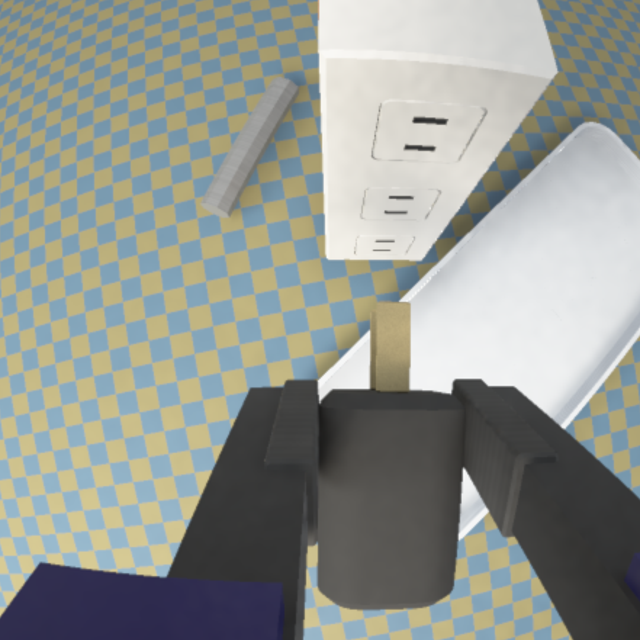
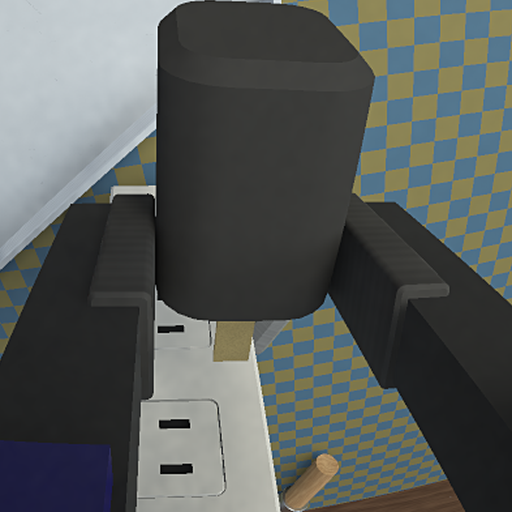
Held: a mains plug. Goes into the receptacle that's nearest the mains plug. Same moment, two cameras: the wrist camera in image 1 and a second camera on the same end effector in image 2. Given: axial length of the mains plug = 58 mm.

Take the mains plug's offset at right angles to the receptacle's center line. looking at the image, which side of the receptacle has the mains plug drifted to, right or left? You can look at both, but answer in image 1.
left
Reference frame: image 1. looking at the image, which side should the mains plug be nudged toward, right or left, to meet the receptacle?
right
